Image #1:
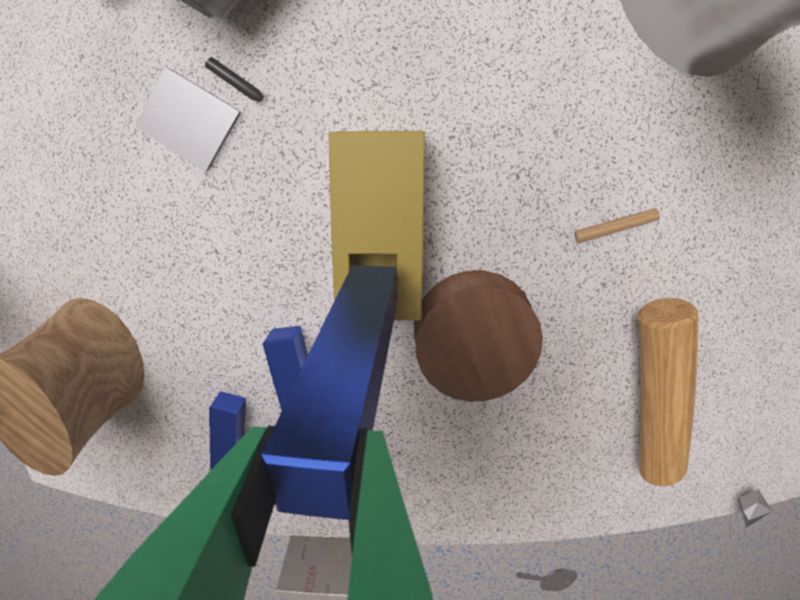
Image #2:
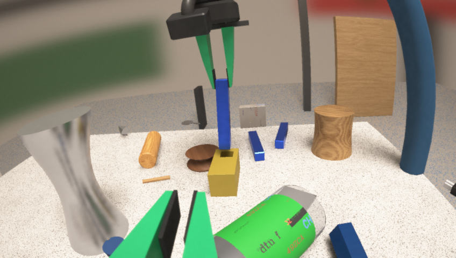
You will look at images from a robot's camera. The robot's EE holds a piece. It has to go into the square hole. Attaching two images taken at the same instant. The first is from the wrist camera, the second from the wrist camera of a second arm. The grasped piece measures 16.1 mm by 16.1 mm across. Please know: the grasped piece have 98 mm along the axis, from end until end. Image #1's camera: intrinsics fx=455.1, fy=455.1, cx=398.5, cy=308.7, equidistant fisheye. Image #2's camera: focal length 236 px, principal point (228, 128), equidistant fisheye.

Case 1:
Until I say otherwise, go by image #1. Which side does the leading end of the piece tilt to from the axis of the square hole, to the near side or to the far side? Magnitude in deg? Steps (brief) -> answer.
If it were straight, the piece would be seen about 19° from end-on
It's seen about 24° from end-on
Its rear end leans 24 - 19 = 5° to the far side, so its leading end points to the near side
So: 5 degrees to the near side
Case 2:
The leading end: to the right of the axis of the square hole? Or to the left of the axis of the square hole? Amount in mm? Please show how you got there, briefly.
Leading end at (374, 285), square hole at (373, 277)
Gap along the axis ≈ 9.9 mm
Pushed straight in, it lands at (376, 277)
Its miss has a component of 3.6 px right
Scale that way ≈ 2.59 px/mm
Offset = 3.6 / 2.59 = 1.4 mm
So: 1.4 mm right
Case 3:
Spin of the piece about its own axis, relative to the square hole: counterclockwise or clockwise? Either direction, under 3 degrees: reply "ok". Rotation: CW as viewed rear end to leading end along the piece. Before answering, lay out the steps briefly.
Across its leading end, its midline runs from (355, 285) to (393, 286)
Matched to the square hole, that would run from (355, 285) to (393, 286)
So it's rolled about 0°
So: ok
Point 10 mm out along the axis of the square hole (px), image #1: (370, 285)
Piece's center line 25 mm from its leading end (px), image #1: (364, 316)
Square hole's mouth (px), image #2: (226, 153)
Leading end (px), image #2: (225, 147)
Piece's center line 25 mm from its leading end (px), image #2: (224, 131)
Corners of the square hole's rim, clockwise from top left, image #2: (221, 151), (233, 150), (232, 156), (219, 157)
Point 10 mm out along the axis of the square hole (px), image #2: (226, 147)
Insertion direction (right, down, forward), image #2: [0.10, 0.93, 0.35]
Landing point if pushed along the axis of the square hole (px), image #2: (225, 153)
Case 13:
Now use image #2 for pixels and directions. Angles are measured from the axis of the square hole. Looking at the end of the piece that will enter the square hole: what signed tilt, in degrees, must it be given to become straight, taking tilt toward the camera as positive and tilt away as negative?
-3°
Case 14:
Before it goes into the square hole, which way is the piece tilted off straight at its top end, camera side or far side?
Far side
